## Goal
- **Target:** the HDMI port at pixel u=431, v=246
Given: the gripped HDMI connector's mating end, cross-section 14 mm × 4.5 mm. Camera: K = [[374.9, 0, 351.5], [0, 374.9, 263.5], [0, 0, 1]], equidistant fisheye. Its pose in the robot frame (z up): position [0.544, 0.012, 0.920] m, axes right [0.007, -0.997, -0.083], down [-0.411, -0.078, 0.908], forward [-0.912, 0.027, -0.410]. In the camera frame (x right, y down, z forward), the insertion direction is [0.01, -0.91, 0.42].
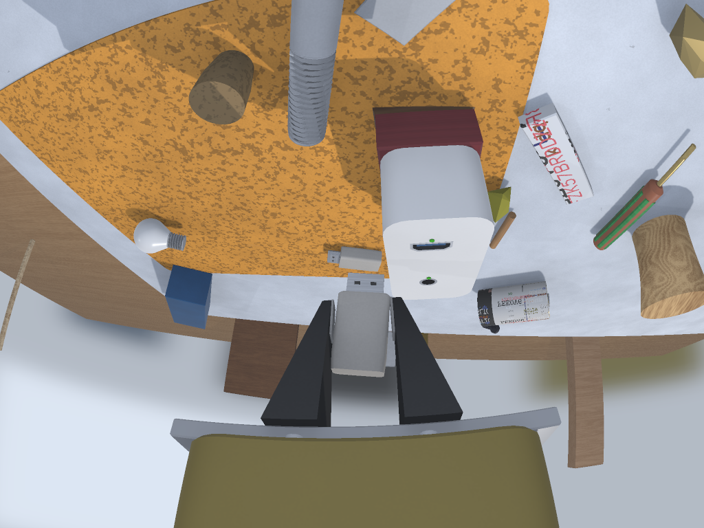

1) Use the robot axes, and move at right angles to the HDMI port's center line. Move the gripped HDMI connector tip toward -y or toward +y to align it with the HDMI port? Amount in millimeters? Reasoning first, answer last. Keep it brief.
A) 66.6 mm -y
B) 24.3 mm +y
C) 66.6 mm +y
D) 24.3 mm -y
Move to the right ≈ 25.5 mm, along [0.14, -0.99, -0.07]
Move away from the viewer ≈ -6.6 mm, along [-0.99, -0.14, 0.00]
y: 25.5 × -0.99 + -6.6 × -0.14 = -24.3 mm
Answer: D
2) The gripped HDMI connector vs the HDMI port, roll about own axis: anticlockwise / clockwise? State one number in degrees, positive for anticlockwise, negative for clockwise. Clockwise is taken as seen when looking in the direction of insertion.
-5
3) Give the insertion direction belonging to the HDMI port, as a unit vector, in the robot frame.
[-0.01, 0.07, -1.00]
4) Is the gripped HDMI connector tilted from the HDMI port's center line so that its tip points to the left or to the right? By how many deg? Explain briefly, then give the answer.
Tip at [366, 275]
30 mm back along its center line: [359, 350]
If it were straight, that would be at [366, 351]
The difference has a component of 6.1 px to the left
At about 2.76 px/mm, that's 6.1 / 2.76 = 2.2 mm
Its rear end leans asin(2.2 / 30) = 4° that way, so its tip points to the right
Answer: right, 4°
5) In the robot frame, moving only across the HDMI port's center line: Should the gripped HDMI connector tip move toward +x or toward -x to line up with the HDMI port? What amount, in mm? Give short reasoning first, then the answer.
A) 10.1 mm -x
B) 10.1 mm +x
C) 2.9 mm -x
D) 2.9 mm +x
Move to the right ≈ 25.5 mm, along [0.14, -0.99, -0.07]
Move away from the viewer ≈ -6.6 mm, along [-0.99, -0.14, 0.00]
x: 25.5 × 0.14 + -6.6 × -0.99 = 10.1 mm
Answer: B
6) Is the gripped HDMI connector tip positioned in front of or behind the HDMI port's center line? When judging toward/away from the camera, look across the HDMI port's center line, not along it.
behind
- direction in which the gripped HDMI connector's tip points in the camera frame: [0.09, -0.88, 0.47]
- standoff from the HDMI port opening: 8.0 mm
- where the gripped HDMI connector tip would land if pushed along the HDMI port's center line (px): [366, 257]
